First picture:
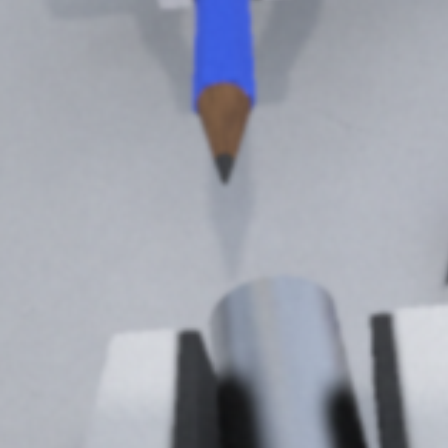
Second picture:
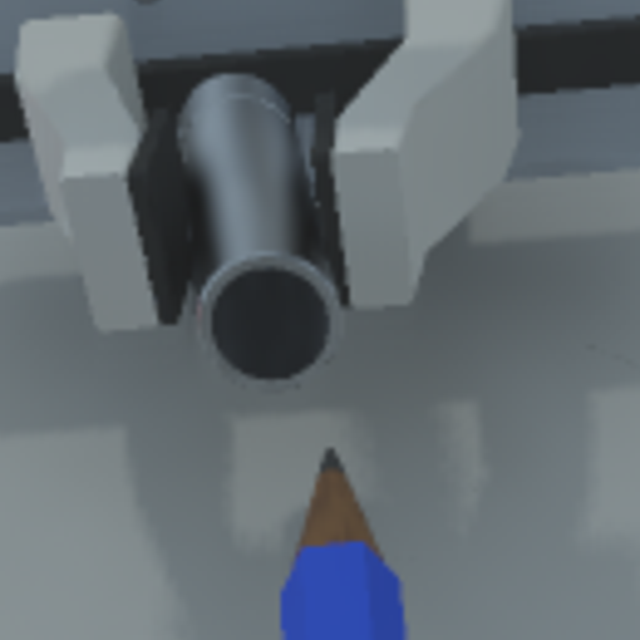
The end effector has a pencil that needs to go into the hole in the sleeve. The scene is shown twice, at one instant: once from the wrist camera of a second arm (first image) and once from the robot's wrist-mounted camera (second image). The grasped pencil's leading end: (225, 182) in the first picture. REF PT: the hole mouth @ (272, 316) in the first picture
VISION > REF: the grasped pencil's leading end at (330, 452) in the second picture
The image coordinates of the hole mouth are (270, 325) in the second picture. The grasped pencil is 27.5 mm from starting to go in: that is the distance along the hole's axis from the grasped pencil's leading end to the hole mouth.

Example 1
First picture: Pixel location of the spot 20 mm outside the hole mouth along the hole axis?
(255, 211)
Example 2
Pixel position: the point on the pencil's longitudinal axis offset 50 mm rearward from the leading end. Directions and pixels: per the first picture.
(223, 20)
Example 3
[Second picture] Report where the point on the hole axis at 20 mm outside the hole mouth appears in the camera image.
(286, 418)
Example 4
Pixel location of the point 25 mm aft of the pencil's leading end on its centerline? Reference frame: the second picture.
(342, 619)
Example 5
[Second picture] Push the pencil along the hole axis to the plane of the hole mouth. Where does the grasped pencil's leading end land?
(303, 320)
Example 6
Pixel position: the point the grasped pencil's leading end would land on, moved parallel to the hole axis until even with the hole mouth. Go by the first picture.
(243, 322)
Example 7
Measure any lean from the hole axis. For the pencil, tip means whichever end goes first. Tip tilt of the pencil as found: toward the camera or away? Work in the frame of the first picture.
As found, the tip is tilted 3° toward the camera.
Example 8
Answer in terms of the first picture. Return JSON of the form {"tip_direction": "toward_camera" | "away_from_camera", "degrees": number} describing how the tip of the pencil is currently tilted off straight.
{"tip_direction": "toward_camera", "degrees": 3}
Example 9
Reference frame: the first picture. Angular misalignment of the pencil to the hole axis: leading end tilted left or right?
Left
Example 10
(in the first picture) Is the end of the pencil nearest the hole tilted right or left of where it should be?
left
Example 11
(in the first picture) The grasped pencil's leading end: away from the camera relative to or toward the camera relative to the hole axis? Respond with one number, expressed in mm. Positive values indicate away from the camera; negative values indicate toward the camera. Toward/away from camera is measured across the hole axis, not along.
+0.2
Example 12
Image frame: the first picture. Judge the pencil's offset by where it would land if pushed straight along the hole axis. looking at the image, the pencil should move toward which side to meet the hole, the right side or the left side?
the right side
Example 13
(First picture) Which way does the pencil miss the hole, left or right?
left
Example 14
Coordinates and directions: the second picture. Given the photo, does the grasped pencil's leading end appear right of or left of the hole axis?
Right
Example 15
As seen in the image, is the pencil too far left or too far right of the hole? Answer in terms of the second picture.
Too far right
